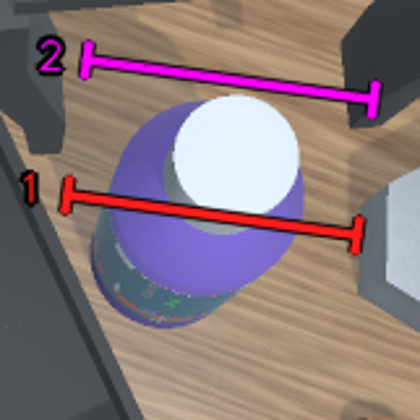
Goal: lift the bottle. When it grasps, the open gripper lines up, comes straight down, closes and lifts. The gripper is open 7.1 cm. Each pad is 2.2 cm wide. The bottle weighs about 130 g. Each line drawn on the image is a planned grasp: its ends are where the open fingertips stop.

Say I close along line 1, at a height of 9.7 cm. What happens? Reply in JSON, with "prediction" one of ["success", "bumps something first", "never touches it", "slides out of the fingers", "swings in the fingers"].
{"prediction": "success"}
